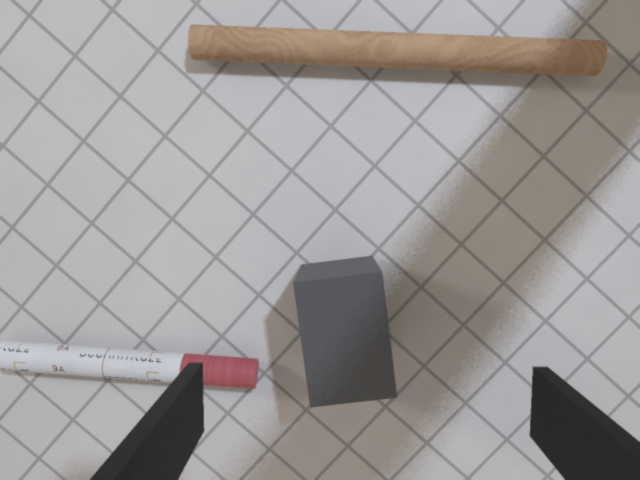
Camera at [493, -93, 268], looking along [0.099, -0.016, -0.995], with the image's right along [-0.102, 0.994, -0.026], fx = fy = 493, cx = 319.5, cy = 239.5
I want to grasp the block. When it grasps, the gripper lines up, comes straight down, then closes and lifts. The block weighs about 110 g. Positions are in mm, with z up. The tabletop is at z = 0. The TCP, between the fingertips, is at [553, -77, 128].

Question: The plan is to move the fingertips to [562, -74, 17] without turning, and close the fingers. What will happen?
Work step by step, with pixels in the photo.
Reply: Open fingertips: [264, 326] and [449, 328]
Their height above the table: 17 mm
Way in: clear.
The fingers overlap it by 38 mm from their tips.
Width at the pads: 41 mm
Once gripped, the pads press on it about 5° from head-on.
Weight: about 110 g
Center of mass: [344, 324], 4 mm horizontally from the middle of where it's gripped
The pads can hold that.
Answer: It's held firmly, and lifts cleanly.

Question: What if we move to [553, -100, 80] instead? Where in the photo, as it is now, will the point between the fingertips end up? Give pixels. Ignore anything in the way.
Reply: [298, 341]

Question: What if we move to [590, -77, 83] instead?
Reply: [347, 443]
